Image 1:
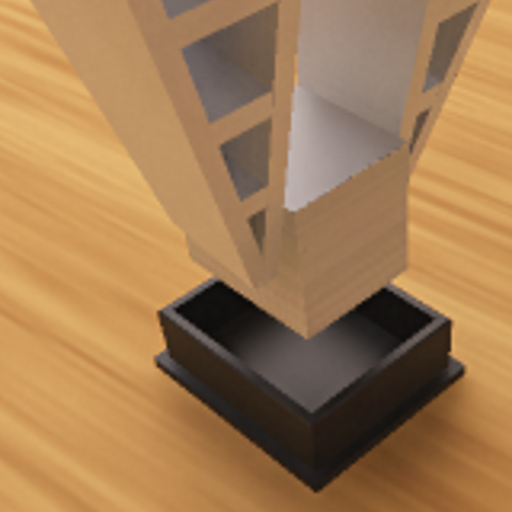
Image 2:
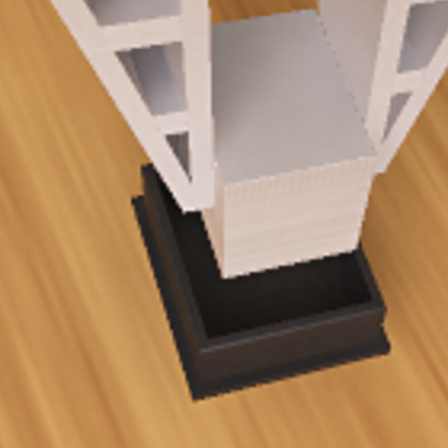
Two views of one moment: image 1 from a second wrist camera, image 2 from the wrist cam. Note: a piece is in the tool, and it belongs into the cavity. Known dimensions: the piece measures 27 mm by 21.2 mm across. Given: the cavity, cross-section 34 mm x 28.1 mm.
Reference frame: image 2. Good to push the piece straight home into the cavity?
Yes. It's lined up and straight, so push it straight in.
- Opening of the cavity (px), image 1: (302, 314)
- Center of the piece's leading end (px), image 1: (297, 264)
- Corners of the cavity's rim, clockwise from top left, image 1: (171, 309), (294, 231), (436, 318), (311, 413)
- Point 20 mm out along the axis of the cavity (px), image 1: (290, 210)
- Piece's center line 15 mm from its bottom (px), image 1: (288, 179)
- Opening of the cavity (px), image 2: (261, 234)
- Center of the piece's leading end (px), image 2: (264, 193)
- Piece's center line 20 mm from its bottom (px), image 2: (271, 99)
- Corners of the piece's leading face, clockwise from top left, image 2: (176, 138), (301, 115), (355, 250), (223, 279)
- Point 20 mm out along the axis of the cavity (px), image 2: (268, 152)
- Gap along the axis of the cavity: 10.3 mm
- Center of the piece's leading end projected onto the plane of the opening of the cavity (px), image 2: (261, 233)
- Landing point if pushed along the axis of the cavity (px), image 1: (303, 315)
